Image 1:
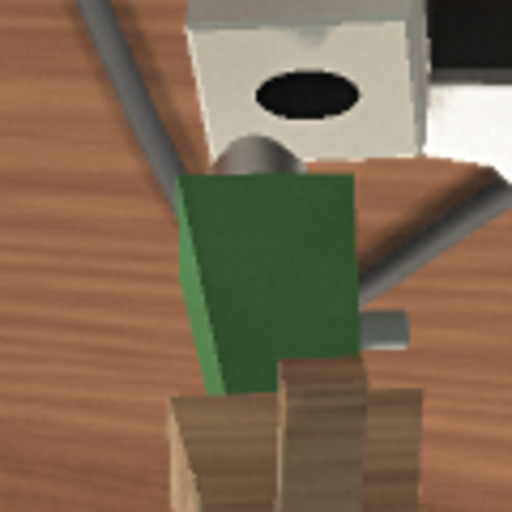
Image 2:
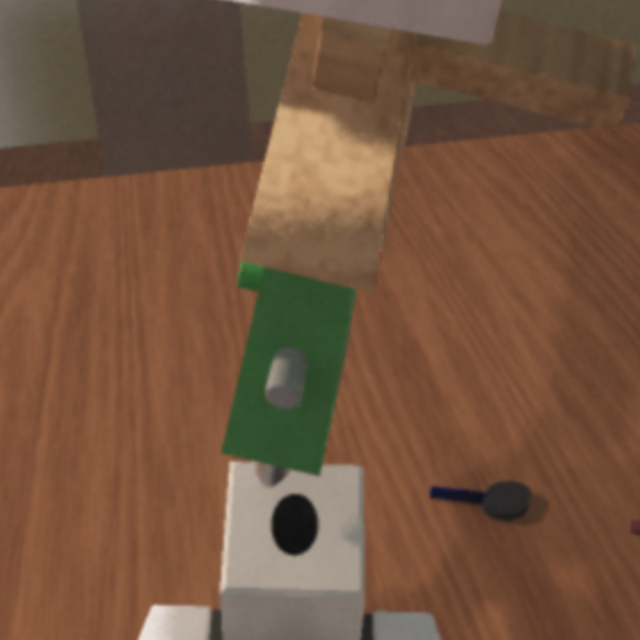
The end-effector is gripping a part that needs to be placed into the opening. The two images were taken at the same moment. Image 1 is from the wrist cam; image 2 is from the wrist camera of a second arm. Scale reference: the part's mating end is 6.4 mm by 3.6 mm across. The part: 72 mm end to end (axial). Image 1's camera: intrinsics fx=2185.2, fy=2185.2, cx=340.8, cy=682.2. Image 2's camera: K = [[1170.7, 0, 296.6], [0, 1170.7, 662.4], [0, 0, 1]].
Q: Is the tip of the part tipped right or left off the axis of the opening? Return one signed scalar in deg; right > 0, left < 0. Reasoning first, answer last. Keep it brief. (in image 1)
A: Tip at (254, 148)
30 mm back along its center line: (295, 448)
If it were straight, that would be at (208, 501)
The difference has a component of 79.5 px right
At about 18.05 px/mm, that's 79.5 / 18.05 = 4.4 mm
Its tail end leans asin(4.4 / 30) = 8° that way, so its tip points left
Answer: -8
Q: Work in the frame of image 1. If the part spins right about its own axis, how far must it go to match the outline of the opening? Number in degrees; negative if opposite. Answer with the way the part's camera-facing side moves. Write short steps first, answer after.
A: Across its tip, its midline runs from (227, 148) to (280, 147)
Matched to the opening, that would run from (228, 152) to (280, 144)
So it's rolled about 9° right
Answer: -9
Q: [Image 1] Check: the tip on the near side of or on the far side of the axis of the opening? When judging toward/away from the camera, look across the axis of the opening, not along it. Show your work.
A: Image 1: tip at (254, 148), opening at (307, 95)
Image 2: tip at (271, 470), opening at (294, 524)
Let g be the gap along the axis, d the offset away from image 1's camera, and s the offset to the right in image 1
s ≈ -3.0 mm
In image 1 it looks 3.6 mm out along the axis: 0.63 g + 0.78 d + 0.01 s = 3.6
In image 2 it looks -2.0 mm across the axis (right is positive): -0.98 d - 0.22 s = -2.0
Solving: g = 2.4 mm, d = 2.7 mm
Answer: far side
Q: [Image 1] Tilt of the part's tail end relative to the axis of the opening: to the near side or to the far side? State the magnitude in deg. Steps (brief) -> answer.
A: Tip at (254, 148)
30 mm back along its center line: (295, 448)
If it were straight, that would be at (208, 501)
The difference has a component of 53.8 px to the near side
At about 11.96 px/mm, that's 53.8 / 11.96 = 4.5 mm
Its tail end leans asin(4.5 / 30) = 9° that way, so its tip points to the far side
Answer: near side, 9 degrees
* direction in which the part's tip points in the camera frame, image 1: [-0.10, -0.72, 0.69]
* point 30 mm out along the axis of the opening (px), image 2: (304, 195)
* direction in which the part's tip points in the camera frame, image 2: [-0.13, 0.40, 0.91]
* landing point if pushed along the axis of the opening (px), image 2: (271, 491)
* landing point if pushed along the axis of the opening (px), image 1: (257, 123)
